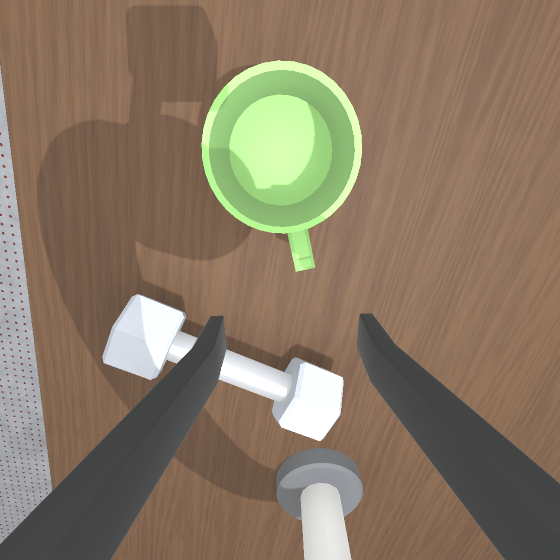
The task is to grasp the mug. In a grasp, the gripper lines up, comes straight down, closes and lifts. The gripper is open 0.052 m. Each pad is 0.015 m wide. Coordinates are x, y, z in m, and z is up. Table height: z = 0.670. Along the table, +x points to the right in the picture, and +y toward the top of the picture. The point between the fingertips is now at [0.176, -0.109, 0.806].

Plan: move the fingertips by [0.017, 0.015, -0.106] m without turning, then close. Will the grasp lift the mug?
Yes.
